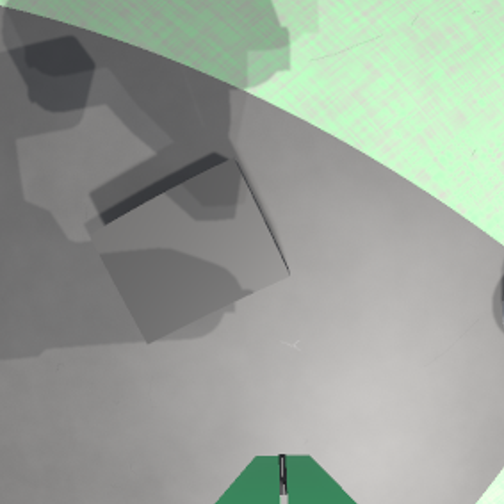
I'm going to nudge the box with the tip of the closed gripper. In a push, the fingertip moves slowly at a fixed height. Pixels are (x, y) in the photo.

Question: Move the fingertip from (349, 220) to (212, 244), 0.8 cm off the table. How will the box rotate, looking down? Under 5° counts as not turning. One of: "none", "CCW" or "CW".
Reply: none
